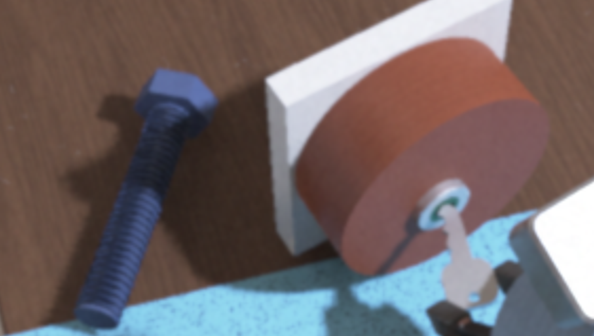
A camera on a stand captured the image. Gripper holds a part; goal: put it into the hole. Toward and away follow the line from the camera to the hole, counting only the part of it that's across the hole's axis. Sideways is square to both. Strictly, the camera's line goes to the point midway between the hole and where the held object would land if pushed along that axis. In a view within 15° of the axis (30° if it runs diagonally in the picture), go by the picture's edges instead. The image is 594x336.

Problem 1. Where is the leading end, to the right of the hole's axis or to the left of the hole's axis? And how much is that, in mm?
right, 0.9 mm
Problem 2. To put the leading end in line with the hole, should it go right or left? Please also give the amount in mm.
left, 0.9 mm
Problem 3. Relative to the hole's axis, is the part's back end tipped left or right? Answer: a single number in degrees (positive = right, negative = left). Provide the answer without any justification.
-18
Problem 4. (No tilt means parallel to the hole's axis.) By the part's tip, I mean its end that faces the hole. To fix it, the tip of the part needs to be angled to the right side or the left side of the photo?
It needs to be angled to the left side.
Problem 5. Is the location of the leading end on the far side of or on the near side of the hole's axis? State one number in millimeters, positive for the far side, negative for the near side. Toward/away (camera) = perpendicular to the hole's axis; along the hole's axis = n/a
-2.4
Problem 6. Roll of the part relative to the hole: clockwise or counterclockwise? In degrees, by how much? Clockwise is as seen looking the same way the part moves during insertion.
Can't tell exactly from this view: somewhere between 3° clockwise and 44° counterclockwise. A closer look or another angle would help.
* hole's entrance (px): (444, 209)
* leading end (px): (445, 206)
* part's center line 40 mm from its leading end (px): (472, 294)
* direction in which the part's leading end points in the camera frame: [-0.21, -0.76, 0.62]
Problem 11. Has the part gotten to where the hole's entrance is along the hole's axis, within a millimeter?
yes
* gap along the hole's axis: 0.6 mm
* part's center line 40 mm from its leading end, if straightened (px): (504, 282)
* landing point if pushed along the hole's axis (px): (444, 205)
